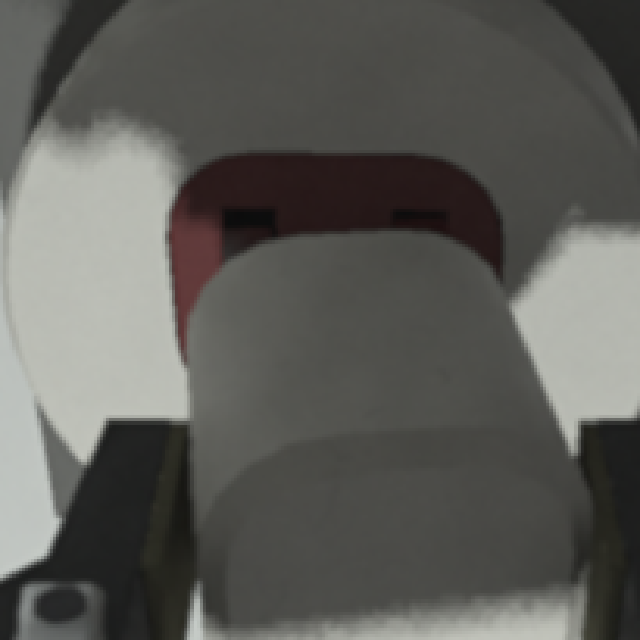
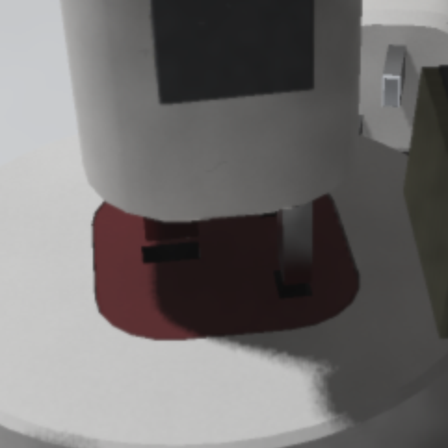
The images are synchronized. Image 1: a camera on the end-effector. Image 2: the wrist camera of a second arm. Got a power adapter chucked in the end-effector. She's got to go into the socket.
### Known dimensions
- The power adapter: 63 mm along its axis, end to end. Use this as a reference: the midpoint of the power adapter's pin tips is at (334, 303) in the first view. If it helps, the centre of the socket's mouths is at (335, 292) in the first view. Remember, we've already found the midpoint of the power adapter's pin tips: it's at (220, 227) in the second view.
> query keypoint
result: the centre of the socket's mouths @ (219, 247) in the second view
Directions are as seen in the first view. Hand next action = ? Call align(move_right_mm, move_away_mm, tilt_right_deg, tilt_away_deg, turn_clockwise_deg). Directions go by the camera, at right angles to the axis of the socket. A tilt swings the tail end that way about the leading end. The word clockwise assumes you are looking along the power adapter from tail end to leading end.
align(0.0, 0.3, -9, 1, 0)

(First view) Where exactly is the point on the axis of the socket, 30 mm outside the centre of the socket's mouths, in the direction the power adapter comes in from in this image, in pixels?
(320, 411)

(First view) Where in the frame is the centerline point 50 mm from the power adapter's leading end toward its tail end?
(384, 532)

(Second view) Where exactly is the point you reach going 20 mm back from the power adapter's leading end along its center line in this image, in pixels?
(215, 123)

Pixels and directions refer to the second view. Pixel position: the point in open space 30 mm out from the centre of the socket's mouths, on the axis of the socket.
(209, 72)

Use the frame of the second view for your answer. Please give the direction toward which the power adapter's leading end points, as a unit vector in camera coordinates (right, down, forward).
[0.08, 0.76, 0.65]

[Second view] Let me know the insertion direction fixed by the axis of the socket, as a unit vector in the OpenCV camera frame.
[0.08, 0.85, 0.51]

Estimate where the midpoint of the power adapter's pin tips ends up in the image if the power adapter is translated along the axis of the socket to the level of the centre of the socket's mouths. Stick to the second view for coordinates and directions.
(221, 247)

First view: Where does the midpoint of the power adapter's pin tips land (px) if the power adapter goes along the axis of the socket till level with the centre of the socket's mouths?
(335, 290)
